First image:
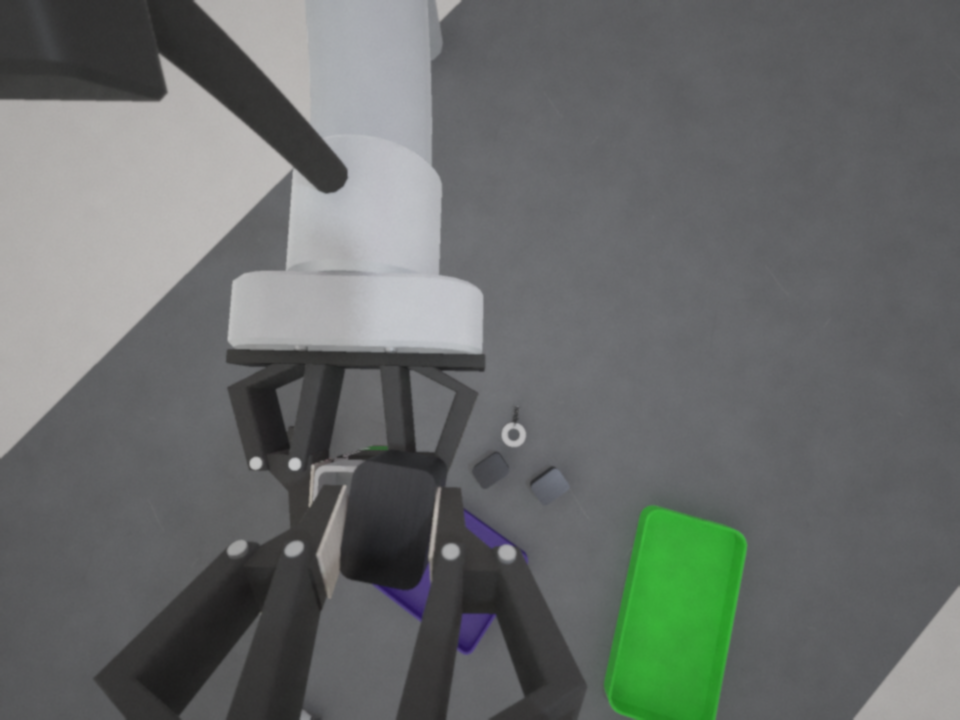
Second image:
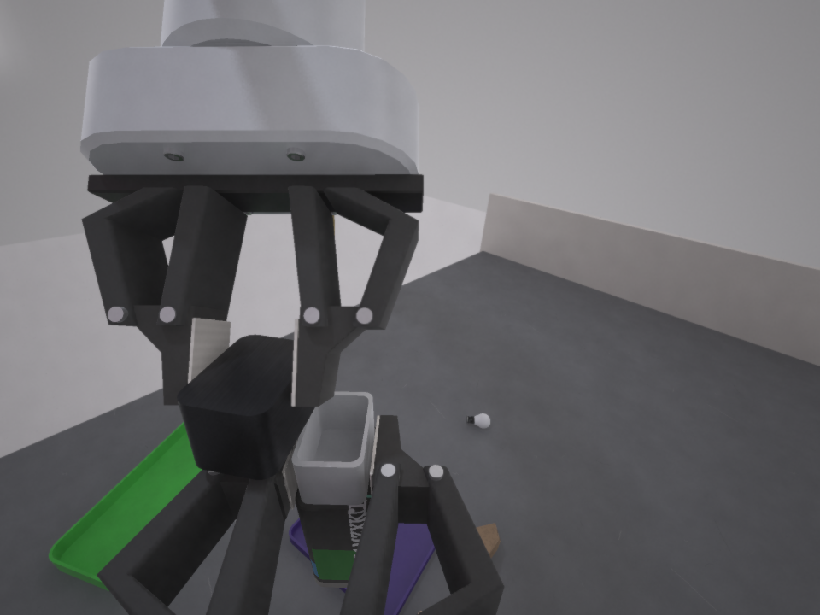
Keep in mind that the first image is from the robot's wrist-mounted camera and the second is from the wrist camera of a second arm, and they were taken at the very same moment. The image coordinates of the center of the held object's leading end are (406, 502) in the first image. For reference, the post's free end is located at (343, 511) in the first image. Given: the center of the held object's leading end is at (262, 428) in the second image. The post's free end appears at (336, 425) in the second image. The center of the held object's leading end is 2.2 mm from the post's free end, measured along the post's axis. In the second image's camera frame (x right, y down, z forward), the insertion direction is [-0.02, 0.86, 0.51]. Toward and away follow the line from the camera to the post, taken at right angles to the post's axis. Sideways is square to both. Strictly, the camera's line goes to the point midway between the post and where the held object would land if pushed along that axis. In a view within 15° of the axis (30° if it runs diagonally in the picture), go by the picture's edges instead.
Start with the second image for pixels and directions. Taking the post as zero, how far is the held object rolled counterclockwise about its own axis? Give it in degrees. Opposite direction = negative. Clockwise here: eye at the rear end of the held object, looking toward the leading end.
-8
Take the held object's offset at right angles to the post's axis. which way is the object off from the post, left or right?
left
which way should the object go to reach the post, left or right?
right
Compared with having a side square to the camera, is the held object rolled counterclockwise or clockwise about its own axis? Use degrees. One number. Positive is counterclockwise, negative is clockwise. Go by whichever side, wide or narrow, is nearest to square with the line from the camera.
-35
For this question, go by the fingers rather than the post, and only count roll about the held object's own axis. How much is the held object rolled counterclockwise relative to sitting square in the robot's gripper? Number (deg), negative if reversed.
-8
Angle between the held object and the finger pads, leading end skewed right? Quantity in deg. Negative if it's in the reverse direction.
-5
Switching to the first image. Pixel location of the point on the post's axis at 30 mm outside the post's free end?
(310, 534)
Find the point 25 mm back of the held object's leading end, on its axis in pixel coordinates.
(387, 524)
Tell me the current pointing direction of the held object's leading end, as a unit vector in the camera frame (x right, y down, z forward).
[0.07, 0.07, 1.00]
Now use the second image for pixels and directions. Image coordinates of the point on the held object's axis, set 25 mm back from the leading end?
(252, 369)
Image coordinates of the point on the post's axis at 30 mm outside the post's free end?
(327, 358)
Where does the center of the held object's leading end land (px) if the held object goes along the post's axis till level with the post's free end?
(263, 433)
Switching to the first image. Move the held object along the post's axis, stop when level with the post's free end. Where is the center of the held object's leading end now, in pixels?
(407, 501)
